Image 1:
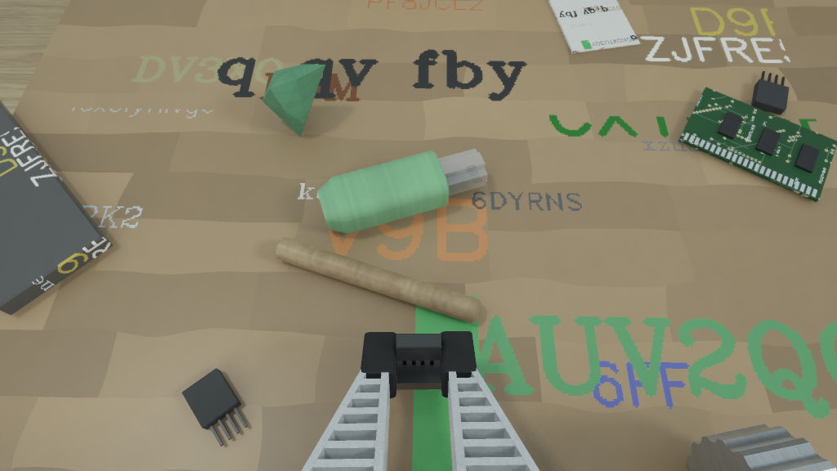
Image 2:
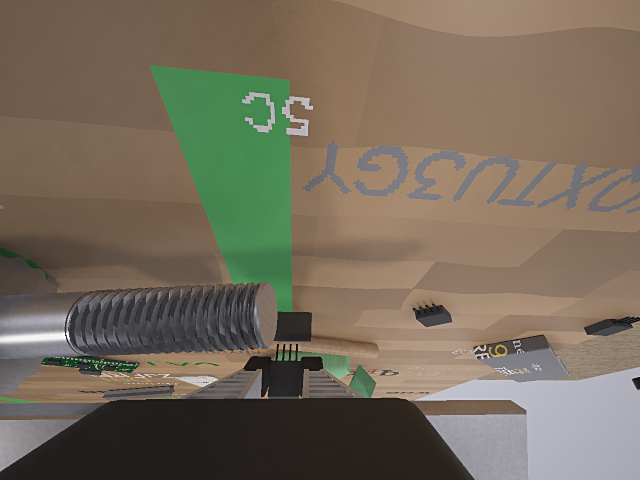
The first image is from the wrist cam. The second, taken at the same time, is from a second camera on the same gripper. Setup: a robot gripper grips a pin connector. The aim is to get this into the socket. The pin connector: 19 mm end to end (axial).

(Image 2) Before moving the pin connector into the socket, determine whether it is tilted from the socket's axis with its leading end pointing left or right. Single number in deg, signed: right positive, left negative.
0
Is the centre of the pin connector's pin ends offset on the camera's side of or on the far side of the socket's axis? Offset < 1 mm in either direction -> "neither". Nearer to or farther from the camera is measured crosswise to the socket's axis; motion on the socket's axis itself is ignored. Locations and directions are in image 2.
neither
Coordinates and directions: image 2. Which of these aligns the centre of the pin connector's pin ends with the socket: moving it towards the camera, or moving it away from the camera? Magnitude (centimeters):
towards, 0.01 cm
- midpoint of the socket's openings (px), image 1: [418, 363]
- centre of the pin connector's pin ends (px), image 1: [418, 360]
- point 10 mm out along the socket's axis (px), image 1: [418, 353]
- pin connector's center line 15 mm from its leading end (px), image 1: [418, 345]
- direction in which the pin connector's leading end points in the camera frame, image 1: [-0.01, 0.47, 0.88]
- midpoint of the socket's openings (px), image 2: [288, 337]
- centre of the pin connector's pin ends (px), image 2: [287, 344]
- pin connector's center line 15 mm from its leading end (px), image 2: [284, 385]
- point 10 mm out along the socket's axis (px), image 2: [286, 363]
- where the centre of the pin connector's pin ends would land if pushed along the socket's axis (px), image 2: [288, 337]
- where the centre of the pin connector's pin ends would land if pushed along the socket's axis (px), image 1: [418, 362]
